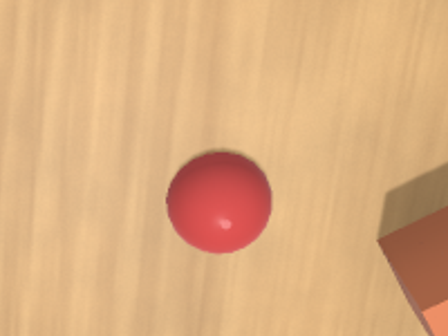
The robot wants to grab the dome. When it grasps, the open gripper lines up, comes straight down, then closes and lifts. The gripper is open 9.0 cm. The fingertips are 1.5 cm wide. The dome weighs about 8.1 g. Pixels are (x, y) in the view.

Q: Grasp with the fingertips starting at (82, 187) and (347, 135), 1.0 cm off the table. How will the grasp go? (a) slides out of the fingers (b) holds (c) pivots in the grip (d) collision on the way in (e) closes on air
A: a
